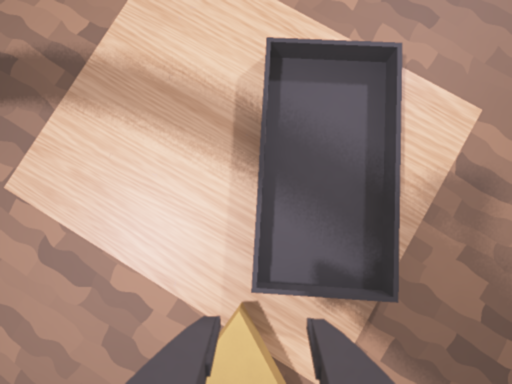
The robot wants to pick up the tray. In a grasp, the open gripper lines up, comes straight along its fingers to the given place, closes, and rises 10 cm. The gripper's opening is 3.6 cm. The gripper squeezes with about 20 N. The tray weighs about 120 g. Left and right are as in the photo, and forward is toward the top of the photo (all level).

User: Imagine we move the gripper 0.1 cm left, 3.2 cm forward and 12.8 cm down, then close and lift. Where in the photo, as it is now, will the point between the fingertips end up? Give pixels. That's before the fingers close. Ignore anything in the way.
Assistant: (262, 235)

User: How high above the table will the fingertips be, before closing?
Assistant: 1.8 cm

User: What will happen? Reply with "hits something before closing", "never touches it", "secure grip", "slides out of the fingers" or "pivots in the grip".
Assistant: secure grip

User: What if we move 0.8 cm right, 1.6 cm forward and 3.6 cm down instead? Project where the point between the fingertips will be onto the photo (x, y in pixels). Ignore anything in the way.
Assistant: (279, 271)

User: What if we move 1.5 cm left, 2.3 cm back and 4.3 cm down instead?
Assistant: (235, 341)
